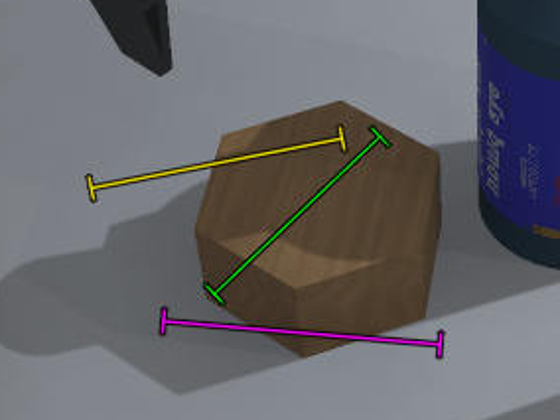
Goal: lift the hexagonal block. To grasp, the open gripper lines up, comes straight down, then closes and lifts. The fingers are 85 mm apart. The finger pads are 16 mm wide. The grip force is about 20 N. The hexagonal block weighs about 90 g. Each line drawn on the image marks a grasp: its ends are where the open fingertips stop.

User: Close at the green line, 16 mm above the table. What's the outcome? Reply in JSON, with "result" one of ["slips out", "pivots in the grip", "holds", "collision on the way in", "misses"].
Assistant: {"result": "holds"}
